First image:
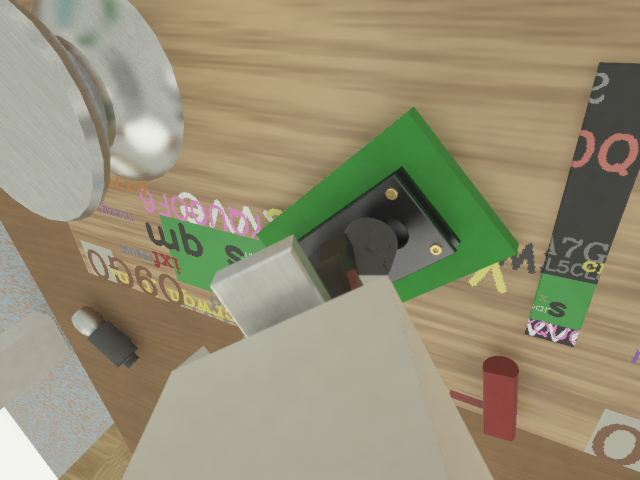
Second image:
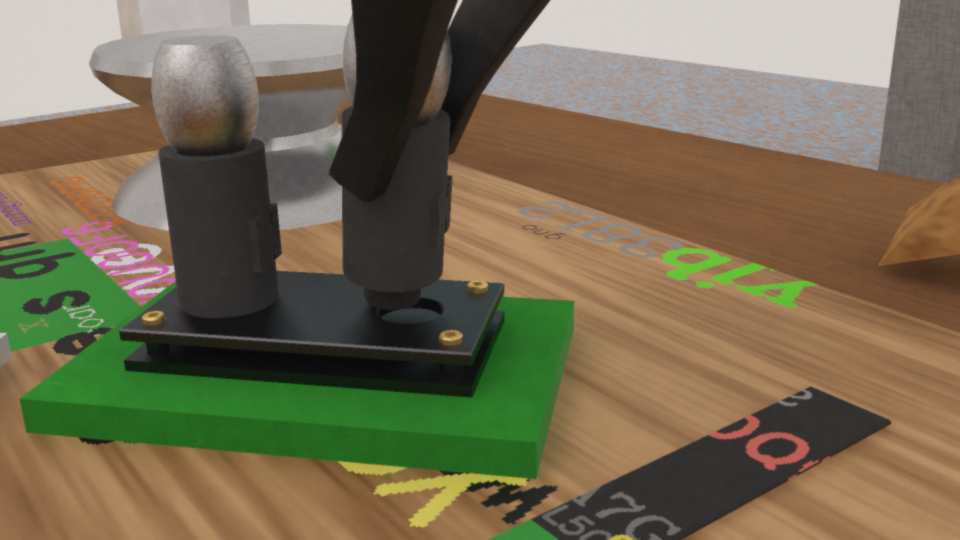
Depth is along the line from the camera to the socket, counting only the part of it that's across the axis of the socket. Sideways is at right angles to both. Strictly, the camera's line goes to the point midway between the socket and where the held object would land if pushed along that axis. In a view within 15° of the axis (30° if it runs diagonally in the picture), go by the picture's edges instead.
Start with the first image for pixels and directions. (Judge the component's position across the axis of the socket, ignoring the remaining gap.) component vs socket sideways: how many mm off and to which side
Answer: 6.2 mm, left
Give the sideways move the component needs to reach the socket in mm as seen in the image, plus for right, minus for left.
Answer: +6.2 mm
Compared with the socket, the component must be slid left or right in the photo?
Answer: Right
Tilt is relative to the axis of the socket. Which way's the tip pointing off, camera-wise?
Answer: Away from the camera.
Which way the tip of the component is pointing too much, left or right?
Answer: It points too much to the left.
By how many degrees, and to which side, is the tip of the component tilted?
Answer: 7° to the left
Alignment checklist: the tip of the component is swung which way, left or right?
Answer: left
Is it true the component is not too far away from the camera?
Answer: No
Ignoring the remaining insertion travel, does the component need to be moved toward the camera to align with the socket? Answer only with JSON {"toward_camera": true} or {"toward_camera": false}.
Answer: {"toward_camera": true}
